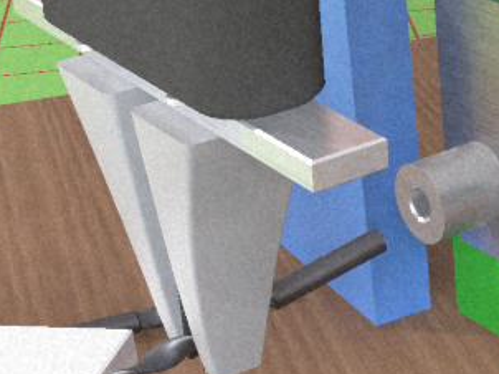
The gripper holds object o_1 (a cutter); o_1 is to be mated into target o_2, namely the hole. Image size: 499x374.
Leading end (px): (381, 239)
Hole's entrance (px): (419, 204)
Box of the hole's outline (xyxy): [409, 188, 429, 220]
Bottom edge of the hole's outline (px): (425, 219)
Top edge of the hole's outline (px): (413, 189)
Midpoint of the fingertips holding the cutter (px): (216, 357)
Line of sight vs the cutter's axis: 68°
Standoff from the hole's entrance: 12 mm
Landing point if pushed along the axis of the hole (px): (425, 222)
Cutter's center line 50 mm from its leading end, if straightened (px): (174, 317)
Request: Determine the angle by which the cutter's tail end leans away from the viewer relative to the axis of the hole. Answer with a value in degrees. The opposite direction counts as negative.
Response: 6
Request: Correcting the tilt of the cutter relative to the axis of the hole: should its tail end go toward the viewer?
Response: Yes
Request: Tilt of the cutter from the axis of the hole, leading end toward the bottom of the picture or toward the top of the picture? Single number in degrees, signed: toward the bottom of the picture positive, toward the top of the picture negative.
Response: -7
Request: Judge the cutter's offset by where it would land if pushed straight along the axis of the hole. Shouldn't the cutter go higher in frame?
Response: Yes
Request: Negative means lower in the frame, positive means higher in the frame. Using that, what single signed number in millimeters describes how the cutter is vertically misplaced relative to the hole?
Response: -4 mm
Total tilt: 9°
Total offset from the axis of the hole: 4 mm
